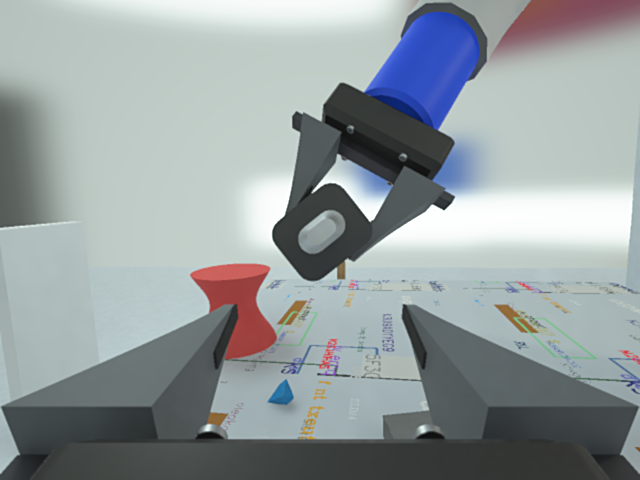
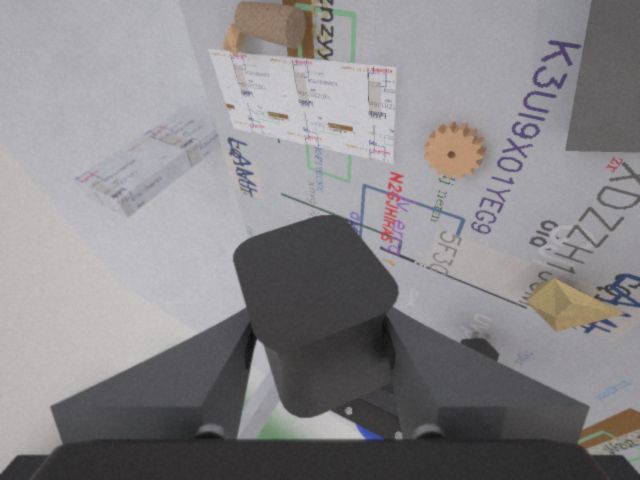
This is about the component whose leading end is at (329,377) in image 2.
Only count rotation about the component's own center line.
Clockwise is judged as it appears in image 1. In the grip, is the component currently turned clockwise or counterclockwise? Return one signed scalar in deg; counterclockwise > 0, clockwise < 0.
-21

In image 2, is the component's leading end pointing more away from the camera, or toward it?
Away

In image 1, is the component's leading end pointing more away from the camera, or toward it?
Toward

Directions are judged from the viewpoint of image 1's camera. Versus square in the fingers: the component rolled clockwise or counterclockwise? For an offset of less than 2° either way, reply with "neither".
Clockwise

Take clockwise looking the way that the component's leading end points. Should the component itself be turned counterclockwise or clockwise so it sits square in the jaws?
Clockwise
